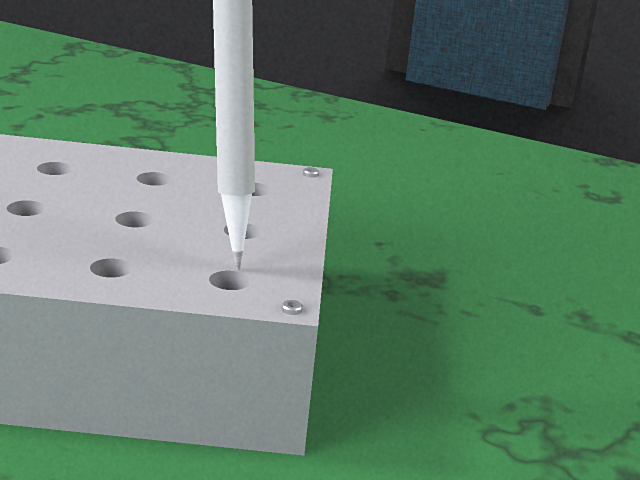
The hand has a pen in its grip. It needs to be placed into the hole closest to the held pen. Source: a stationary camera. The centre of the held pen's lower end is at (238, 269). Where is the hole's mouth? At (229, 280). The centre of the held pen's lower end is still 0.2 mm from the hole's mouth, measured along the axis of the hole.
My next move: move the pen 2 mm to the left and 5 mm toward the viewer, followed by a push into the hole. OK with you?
Not yet. Tilt the pen's rear end 4.9 deg to the right and 8.8 deg toward the viewer, pivoting on its leading end. Then make that move, and push it straight in.
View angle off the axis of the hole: 62.4 deg
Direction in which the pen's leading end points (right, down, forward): [0.00, 0.96, 0.29]
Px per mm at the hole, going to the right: 4.9
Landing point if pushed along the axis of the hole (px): (238, 270)
